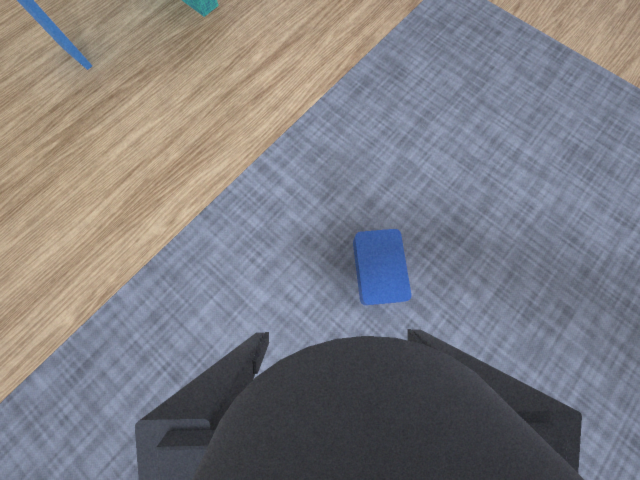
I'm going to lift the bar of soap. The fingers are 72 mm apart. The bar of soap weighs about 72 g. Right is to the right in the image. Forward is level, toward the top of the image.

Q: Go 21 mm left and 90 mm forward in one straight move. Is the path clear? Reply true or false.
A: true
